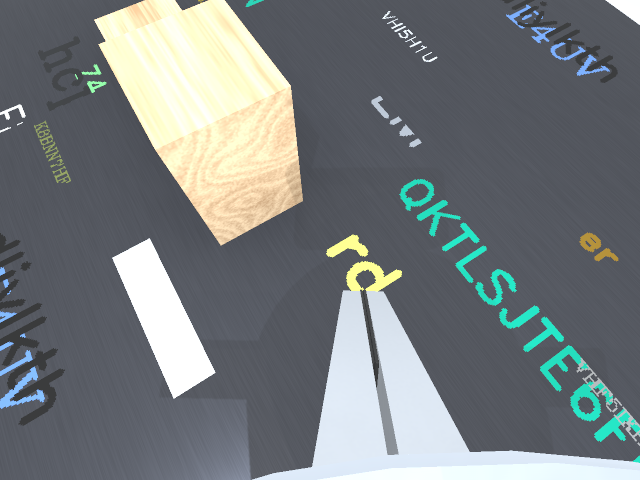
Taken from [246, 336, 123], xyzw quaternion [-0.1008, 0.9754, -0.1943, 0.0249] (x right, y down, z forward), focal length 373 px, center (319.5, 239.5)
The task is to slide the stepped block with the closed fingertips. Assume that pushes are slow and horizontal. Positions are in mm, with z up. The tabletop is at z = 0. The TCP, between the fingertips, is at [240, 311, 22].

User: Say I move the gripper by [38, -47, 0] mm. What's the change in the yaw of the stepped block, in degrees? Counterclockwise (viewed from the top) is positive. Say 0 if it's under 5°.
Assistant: 7

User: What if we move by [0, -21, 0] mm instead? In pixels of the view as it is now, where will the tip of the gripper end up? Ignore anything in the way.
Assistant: [373, 237]

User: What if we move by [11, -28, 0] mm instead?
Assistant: [340, 209]

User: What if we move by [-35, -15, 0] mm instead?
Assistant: [492, 280]

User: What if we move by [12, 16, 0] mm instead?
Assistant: [305, 355]
